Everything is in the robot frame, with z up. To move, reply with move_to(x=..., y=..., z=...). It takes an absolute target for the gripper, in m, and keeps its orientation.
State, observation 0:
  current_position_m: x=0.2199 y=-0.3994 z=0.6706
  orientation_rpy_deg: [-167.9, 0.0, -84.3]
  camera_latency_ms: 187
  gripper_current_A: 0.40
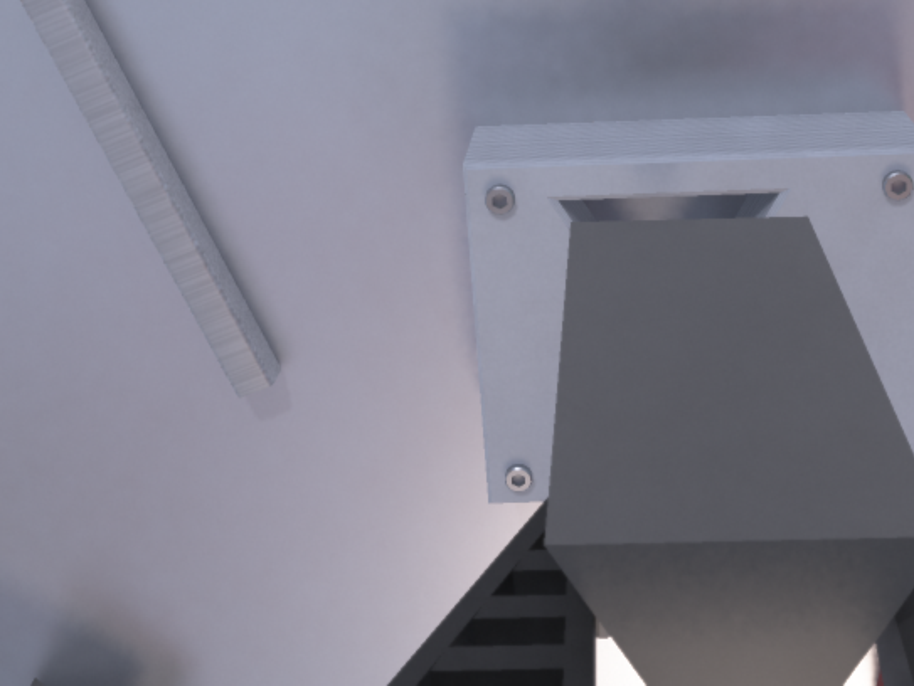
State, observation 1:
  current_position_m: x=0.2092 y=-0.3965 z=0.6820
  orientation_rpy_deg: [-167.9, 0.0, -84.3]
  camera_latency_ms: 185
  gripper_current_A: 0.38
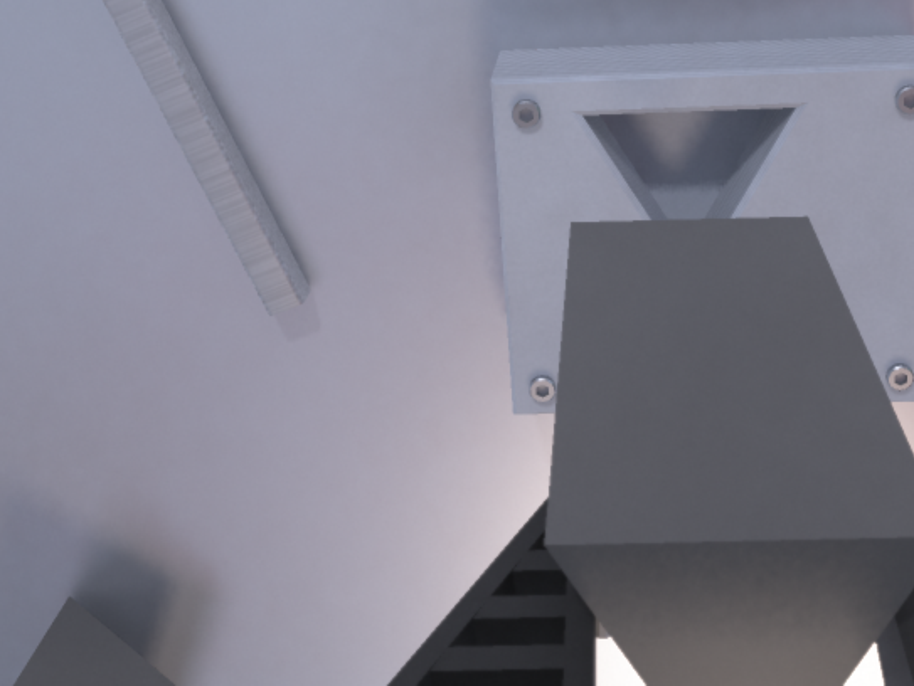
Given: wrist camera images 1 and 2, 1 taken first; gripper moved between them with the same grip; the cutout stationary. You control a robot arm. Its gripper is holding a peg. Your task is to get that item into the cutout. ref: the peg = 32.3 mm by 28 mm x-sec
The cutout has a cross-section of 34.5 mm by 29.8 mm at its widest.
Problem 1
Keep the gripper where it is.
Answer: move_to(x=0.2092, y=-0.3965, z=0.6820)

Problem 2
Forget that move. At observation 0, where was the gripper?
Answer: x=0.2199 y=-0.3994 z=0.6706
